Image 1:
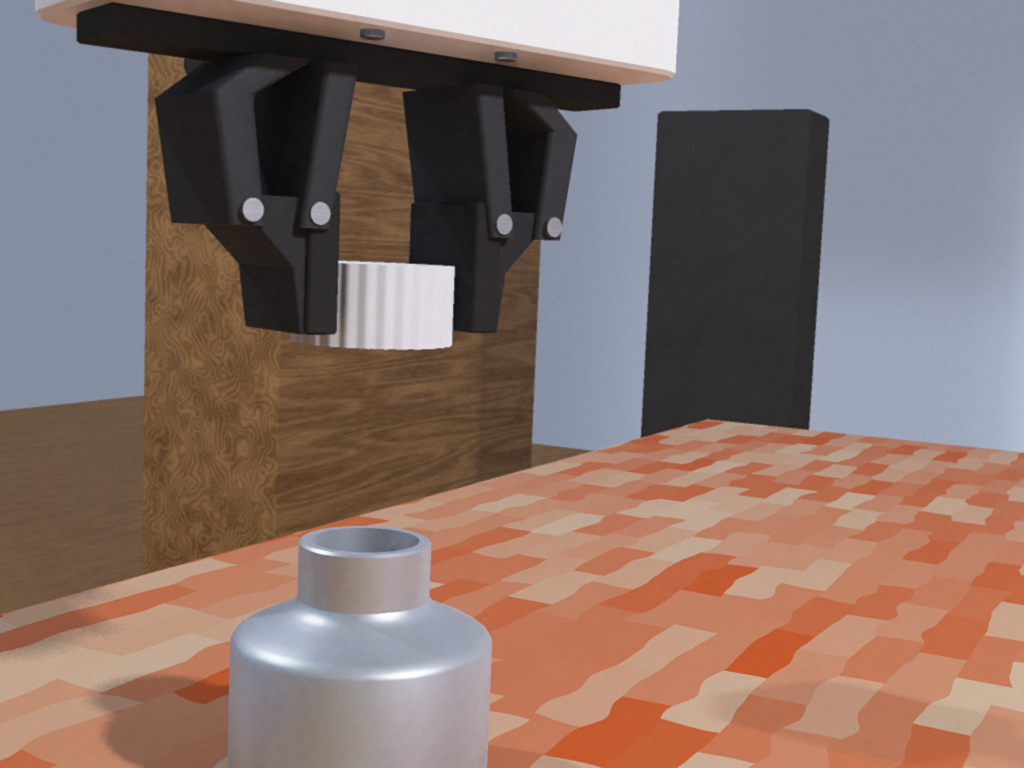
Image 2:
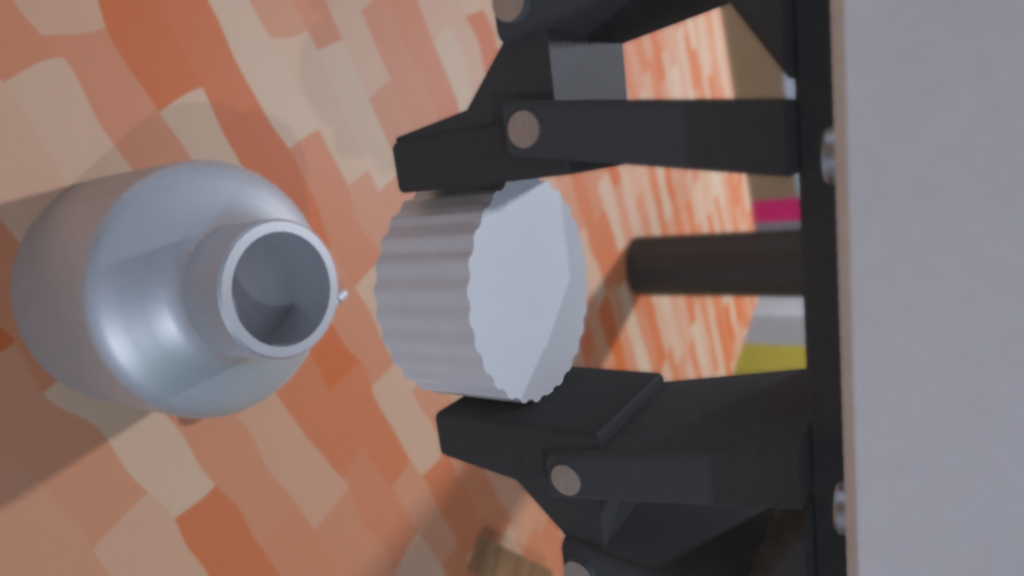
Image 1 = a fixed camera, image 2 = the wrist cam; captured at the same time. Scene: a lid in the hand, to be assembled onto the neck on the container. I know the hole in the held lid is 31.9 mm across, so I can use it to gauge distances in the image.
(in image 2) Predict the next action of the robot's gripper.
It's lined up and straight, so guide it straight on.
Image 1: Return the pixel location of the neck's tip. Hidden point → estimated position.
[365, 539]
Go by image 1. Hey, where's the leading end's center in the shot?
[371, 342]
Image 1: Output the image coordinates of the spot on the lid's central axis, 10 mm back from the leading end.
[373, 297]
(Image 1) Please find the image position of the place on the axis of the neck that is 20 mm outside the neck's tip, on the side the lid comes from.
[368, 452]
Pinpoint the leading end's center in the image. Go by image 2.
[449, 288]
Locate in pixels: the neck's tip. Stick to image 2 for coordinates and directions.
[284, 289]
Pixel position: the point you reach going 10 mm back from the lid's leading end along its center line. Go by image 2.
[496, 288]
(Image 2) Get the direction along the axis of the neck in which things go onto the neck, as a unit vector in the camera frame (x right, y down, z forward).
[-0.83, 0.00, 0.55]
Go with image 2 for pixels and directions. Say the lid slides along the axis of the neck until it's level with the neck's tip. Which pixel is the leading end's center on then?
[284, 288]
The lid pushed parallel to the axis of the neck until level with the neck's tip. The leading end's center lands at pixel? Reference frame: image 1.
[365, 539]
